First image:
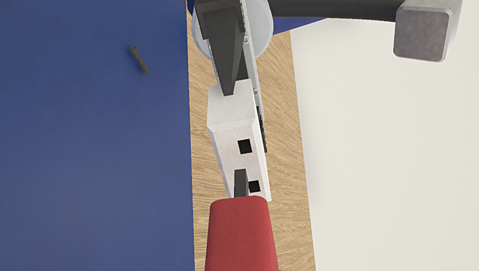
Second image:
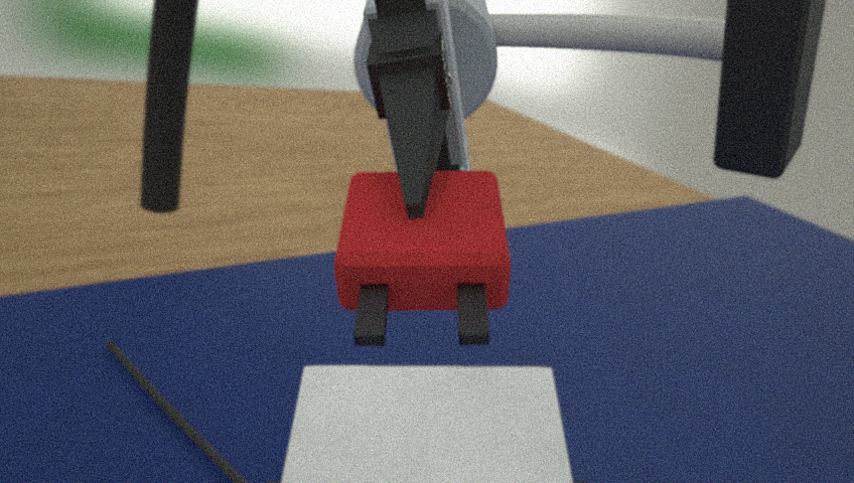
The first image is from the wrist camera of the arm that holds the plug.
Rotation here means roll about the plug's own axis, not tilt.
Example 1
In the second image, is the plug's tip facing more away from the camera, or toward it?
toward
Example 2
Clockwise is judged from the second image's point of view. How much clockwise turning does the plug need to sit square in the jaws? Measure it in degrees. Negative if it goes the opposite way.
-8.2
